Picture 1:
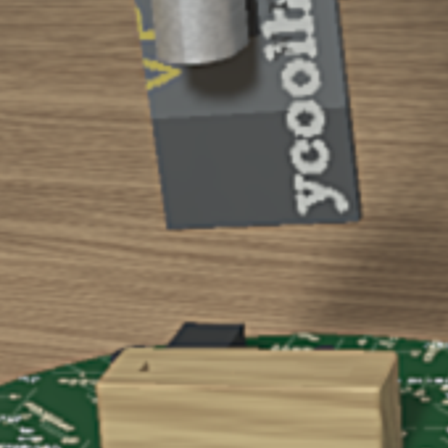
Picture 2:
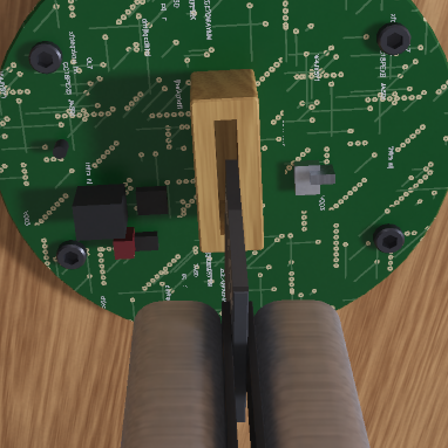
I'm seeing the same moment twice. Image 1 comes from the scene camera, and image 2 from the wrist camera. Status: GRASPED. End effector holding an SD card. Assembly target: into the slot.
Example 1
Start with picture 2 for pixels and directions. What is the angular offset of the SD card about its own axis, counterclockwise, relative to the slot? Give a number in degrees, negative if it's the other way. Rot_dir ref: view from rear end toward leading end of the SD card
-3

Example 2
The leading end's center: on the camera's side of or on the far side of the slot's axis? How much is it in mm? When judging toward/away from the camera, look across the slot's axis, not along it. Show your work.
Picture 2: leading end at (230, 217), slot at (228, 178)
Picture 1: leading end at (263, 224), slot at (245, 367)
Let g be the gap along the axis, d the offset away from picture 2's camera, and s the offset to the right in picture 2
s ≈ 0.0 mm
In picture 2 it looks 6.6 mm out along the axis: 0.53 g + 0.85 d = 6.6
In picture 1 it looks 16.9 mm out along the axis: 0.94 g + 0.08 d - 0.33 s = 16.9
Solving: g = 18.3 mm, d = -3.6 mm
So: camera's side, 3.6 mm

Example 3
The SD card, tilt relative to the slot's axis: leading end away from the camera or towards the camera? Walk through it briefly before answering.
If it were straight, the SD card would be seen about 34° from end-on
It's seen about 37° from end-on
Its rear end leans 37 - 34 = 3° away from the camera, so its leading end points towards the camera
So: towards

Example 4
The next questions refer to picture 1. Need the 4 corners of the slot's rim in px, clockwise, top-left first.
(147, 359), (355, 362), (348, 375), (138, 372)

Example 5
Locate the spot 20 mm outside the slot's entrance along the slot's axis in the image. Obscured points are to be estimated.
(233, 211)

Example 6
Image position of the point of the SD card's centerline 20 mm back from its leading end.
(243, 62)

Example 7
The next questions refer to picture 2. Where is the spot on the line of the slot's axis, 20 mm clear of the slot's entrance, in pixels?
(232, 239)

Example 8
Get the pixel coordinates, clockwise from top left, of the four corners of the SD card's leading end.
(225, 159), (237, 159), (235, 271), (224, 271)

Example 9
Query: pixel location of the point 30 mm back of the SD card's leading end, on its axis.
(239, 349)

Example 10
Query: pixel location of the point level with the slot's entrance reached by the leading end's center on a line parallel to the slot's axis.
(227, 163)

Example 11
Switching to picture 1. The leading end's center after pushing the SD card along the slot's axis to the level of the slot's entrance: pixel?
(274, 367)

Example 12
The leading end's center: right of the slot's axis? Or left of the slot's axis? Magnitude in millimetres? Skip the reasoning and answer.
right, 3.4 mm

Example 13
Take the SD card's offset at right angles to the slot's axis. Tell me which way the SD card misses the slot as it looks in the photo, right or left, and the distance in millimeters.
Right, 3.4 millimeters
